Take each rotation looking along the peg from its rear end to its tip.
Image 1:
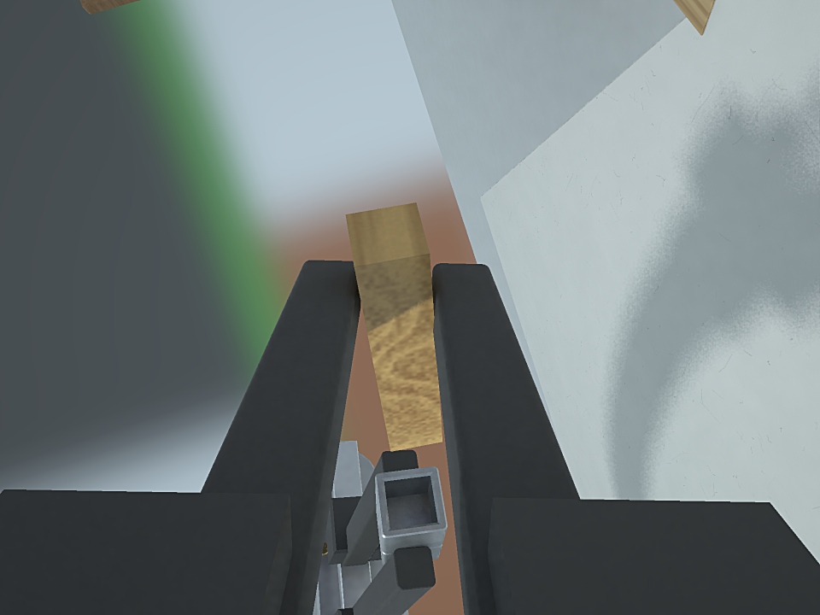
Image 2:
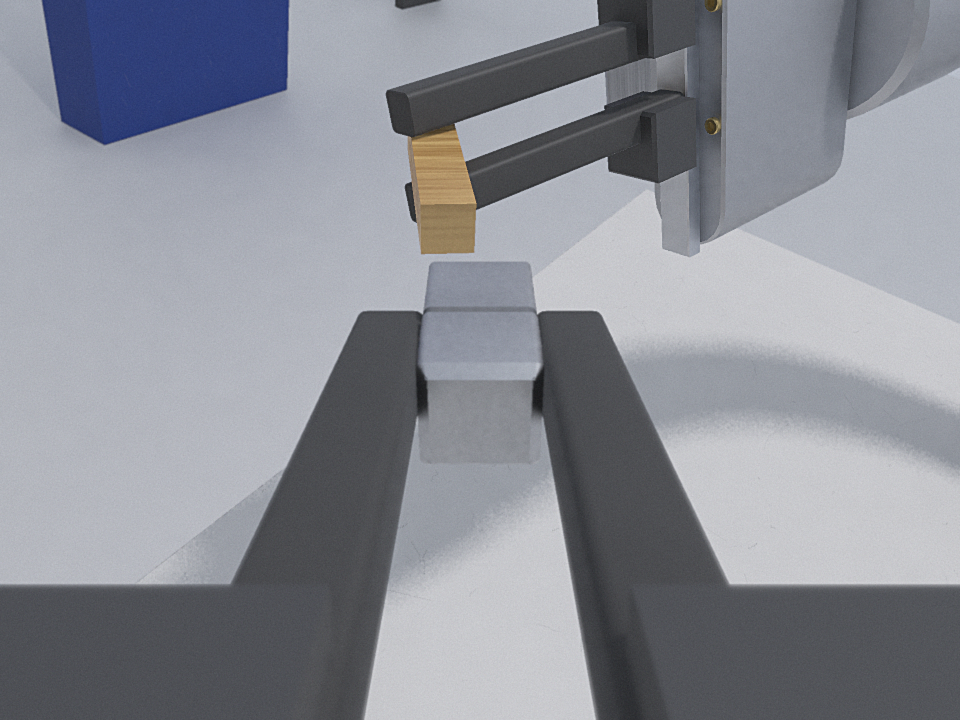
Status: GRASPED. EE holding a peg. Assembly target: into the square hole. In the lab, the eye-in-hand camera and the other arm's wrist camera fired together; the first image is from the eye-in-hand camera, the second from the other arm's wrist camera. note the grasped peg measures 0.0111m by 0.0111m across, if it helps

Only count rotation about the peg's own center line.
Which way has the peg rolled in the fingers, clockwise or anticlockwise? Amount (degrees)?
Anticlockwise, 10°
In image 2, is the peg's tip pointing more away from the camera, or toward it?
Toward
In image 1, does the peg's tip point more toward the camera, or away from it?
Away
